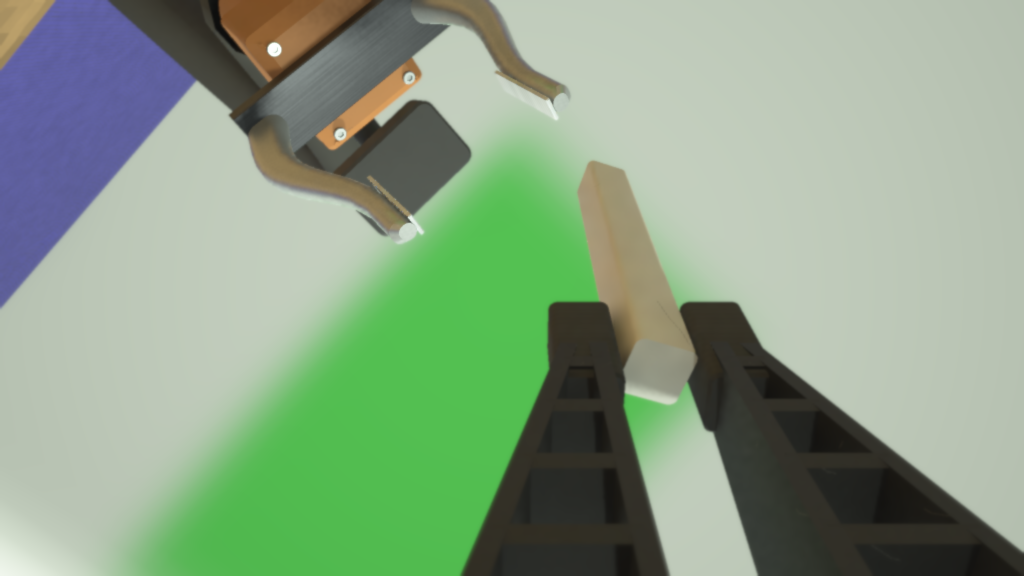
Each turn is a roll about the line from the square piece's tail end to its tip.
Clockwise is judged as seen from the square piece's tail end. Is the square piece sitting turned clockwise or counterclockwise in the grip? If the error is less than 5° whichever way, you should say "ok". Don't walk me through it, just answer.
Clockwise

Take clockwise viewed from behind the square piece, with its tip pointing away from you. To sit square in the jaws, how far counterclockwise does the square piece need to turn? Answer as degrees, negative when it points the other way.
17.9

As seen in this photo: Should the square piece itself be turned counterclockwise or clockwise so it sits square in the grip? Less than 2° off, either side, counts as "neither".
Counterclockwise

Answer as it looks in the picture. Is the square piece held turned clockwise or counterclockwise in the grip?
Clockwise

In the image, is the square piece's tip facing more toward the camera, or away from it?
Away
